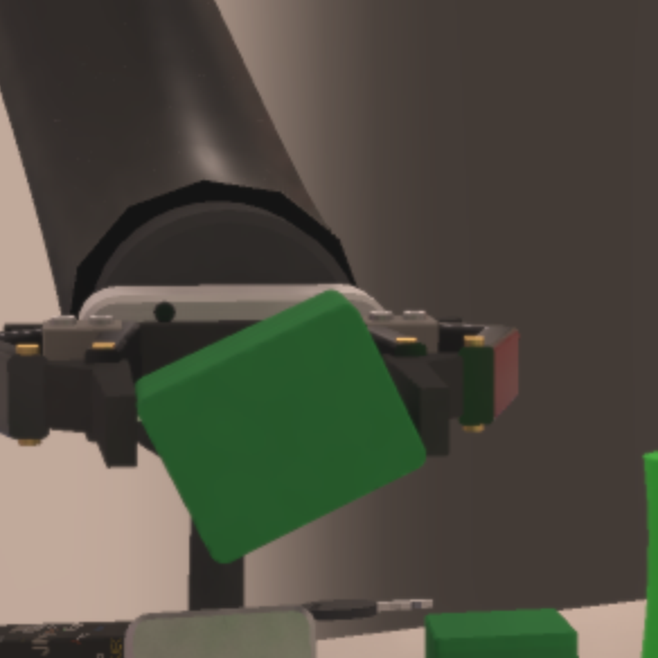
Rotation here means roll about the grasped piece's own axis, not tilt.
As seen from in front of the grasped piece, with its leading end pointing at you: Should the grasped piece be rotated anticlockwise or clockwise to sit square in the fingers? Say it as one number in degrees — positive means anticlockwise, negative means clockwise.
-25
